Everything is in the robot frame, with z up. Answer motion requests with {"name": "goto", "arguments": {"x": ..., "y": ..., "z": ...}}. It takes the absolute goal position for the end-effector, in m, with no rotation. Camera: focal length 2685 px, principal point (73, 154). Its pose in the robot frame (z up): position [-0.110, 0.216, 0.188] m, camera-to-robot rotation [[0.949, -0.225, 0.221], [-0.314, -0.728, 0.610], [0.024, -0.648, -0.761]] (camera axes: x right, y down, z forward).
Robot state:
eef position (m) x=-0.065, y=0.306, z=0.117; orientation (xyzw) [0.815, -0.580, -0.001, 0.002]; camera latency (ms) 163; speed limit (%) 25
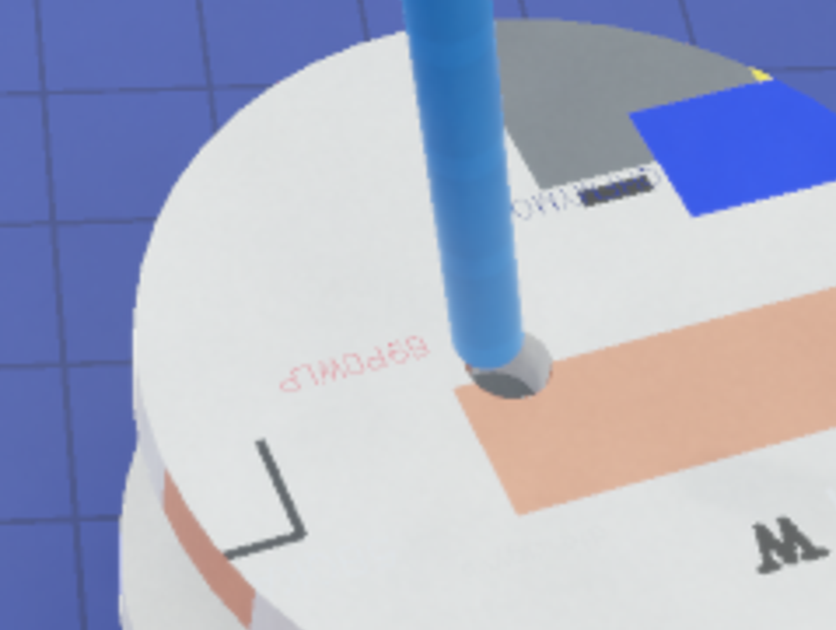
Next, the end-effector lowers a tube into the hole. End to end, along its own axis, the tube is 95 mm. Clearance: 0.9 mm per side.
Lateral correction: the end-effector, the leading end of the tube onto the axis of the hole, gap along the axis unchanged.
{"name": "goto", "arguments": {"x": -0.059, "y": 0.312, "z": 0.117}}
